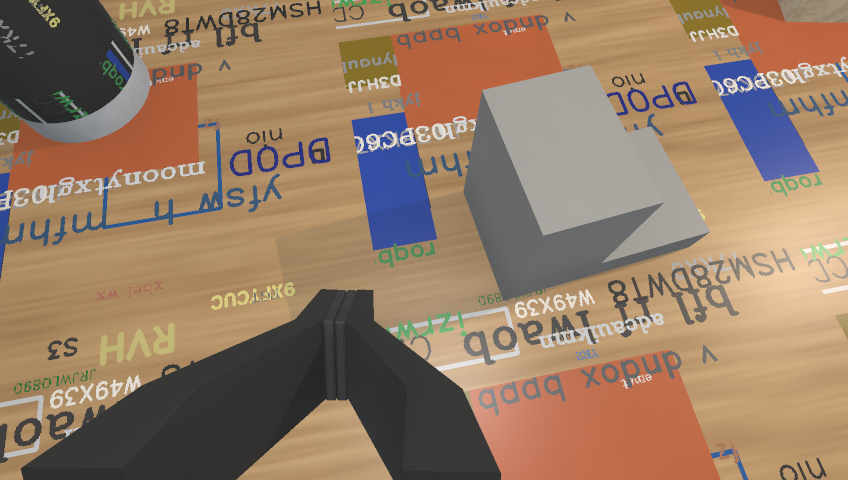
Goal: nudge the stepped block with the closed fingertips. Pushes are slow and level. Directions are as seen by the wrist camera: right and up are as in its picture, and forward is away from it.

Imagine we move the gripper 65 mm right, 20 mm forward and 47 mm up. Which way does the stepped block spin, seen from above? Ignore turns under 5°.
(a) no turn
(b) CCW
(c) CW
a

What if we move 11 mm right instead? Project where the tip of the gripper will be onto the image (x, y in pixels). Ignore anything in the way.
[387, 324]

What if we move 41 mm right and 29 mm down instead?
[499, 432]

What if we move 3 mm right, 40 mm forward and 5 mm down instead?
[374, 319]

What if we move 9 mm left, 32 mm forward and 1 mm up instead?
[334, 305]
